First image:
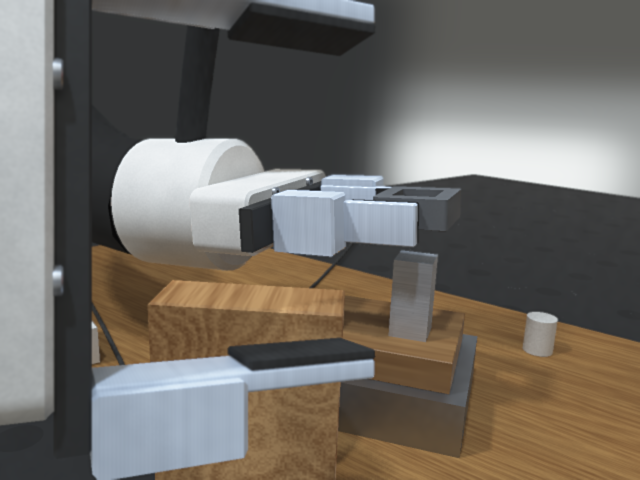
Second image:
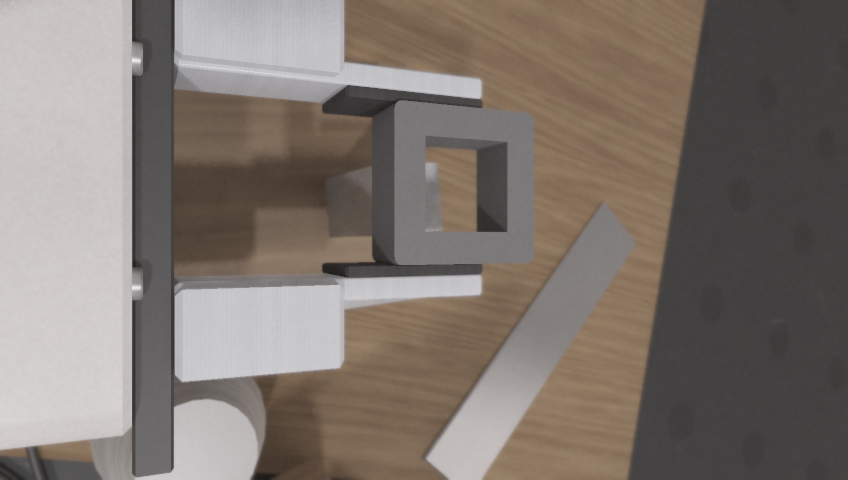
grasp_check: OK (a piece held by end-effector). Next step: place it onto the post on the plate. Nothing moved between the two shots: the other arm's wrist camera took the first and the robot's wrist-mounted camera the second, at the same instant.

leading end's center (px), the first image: (417, 221)
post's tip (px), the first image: (416, 257)
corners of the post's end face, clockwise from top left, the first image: (401, 250), (437, 254), (432, 264), (393, 259)
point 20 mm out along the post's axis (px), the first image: (420, 210)
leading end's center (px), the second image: (439, 190)
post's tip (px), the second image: (409, 198)
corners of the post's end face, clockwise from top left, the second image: (375, 164), (437, 162), (442, 230), (381, 235)
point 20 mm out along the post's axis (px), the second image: (454, 191)
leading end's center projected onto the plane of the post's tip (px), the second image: (407, 195)
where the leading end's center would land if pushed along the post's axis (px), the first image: (415, 256)

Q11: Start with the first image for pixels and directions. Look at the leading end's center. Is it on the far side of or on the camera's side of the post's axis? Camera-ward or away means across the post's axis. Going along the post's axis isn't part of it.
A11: far side

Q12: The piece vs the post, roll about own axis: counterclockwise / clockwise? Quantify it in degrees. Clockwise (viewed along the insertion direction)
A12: clockwise, 5°

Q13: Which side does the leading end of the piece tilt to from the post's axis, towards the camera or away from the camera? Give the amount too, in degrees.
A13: 0°

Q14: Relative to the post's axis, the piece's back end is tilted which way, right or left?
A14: left

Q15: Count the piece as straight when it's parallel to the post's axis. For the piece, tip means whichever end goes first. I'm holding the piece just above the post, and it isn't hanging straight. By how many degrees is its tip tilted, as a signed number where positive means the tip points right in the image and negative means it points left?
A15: 4°

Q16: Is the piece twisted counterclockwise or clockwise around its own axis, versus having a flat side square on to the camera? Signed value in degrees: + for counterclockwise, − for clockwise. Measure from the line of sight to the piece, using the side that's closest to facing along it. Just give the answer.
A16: -14

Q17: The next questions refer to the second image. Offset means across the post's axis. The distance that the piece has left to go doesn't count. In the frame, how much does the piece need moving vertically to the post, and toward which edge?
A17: 0.8 mm, toward the bottom edge

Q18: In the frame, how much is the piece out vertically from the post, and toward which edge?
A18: 0.8 mm, toward the top edge
